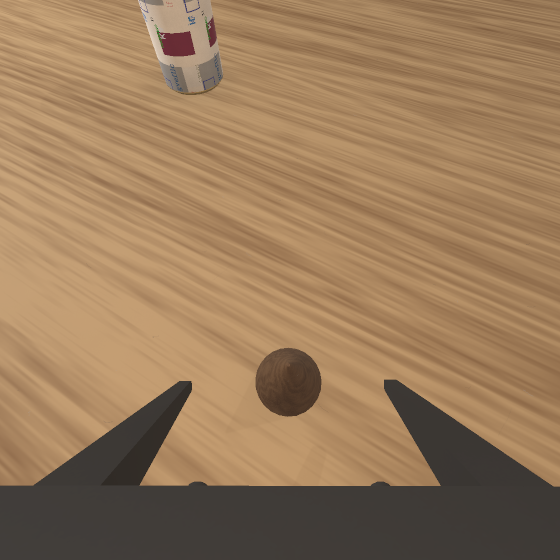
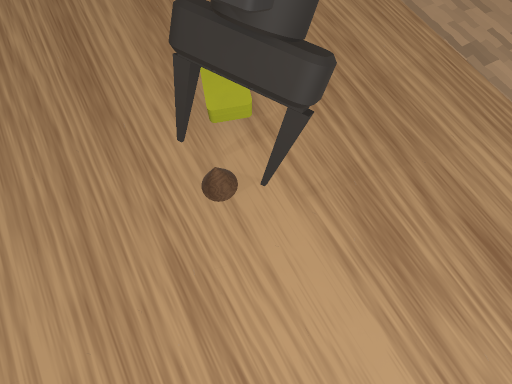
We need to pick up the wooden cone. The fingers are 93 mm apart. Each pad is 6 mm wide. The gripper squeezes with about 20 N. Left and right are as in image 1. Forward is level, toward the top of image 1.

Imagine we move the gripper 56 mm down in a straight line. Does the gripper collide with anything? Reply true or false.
true
